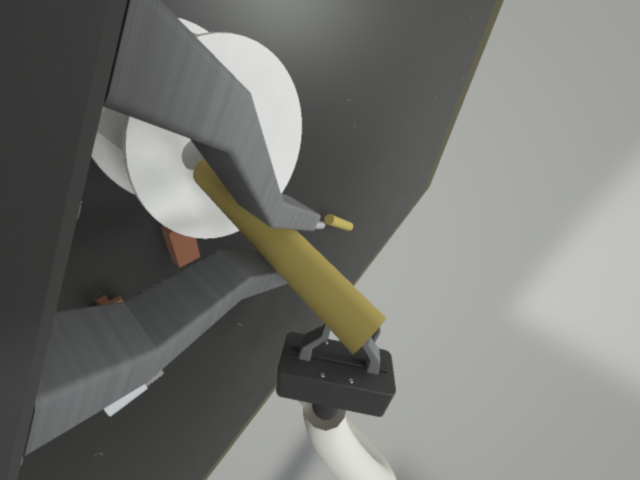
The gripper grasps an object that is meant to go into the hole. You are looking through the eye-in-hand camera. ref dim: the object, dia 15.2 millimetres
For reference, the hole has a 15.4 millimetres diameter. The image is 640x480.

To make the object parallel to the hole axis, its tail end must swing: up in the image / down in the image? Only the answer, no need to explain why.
Up
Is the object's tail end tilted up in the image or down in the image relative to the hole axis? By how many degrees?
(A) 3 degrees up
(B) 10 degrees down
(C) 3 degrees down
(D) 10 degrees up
B
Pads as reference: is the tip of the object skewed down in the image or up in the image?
Up
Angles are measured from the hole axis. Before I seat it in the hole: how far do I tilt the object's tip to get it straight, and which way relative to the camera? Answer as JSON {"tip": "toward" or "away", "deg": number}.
{"tip": "away", "deg": 3}
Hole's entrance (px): (198, 156)
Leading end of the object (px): (210, 172)
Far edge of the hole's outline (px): (211, 164)
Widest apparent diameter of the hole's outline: 34 px
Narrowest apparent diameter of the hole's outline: 32 px
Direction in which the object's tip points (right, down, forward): [-0.69, -0.65, 0.34]
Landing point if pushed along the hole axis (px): (194, 161)
